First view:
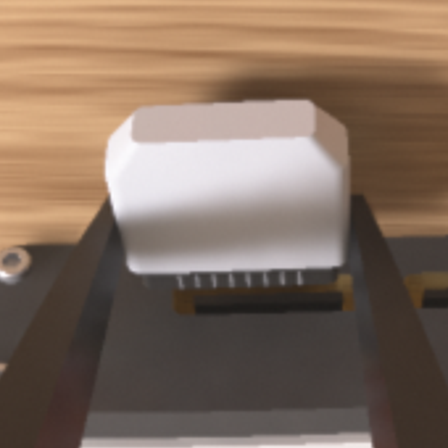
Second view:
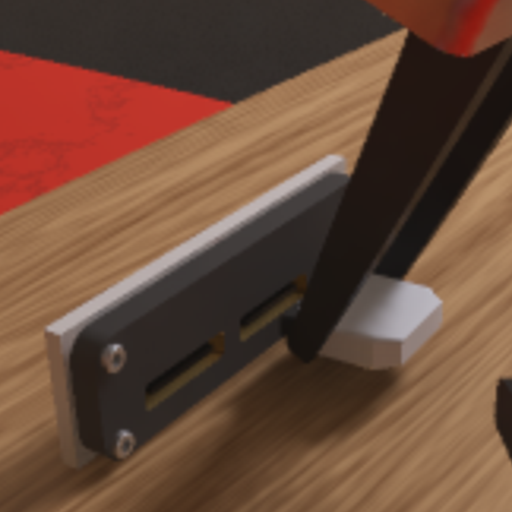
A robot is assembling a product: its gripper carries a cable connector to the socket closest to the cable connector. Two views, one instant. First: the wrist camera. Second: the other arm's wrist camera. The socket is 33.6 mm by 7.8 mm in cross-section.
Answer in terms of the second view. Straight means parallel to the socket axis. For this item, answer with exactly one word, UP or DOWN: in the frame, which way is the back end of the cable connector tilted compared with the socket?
UP
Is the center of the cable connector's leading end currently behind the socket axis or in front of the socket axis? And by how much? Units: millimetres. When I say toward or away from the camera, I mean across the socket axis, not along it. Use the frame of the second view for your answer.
behind, 3.1 mm
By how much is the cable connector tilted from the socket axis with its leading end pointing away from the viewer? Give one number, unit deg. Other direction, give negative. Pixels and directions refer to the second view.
-2.8
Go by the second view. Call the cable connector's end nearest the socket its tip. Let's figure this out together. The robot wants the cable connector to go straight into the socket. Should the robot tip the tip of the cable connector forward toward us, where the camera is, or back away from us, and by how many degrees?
Back away from us, 2.8 degrees.
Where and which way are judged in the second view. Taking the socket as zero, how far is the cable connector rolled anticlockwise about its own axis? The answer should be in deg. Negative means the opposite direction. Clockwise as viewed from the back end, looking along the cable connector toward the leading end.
-1.7
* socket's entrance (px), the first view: (268, 295)
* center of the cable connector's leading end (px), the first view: (241, 271)
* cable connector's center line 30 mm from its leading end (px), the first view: (225, 147)
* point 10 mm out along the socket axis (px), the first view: (268, 260)
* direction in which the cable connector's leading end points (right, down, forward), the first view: [0.06, 0.69, 0.72]
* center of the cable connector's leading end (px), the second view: (309, 302)
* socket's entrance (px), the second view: (274, 305)
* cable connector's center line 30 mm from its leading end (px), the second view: (404, 328)
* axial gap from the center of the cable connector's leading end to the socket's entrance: 8.8 mm
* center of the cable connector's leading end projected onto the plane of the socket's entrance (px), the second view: (283, 295)
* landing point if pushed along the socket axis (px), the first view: (242, 302)
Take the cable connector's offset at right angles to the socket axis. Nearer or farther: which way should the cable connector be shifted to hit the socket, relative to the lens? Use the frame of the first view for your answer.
Farther
